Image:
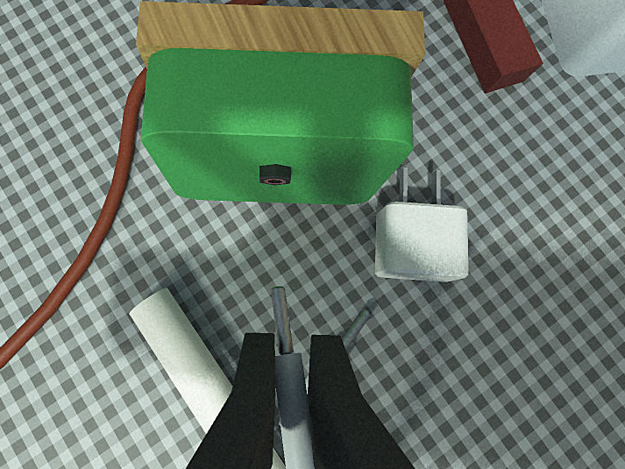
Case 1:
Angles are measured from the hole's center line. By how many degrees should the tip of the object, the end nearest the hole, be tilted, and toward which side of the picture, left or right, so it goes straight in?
9° to the right
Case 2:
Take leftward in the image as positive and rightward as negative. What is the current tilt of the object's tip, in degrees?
9°
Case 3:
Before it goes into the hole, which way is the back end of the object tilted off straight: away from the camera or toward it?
The back end is tilted 4° toward the camera.
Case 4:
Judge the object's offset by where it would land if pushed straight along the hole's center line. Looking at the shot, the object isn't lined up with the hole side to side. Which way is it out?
Right
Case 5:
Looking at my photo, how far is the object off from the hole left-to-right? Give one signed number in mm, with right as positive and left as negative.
+1.5 mm
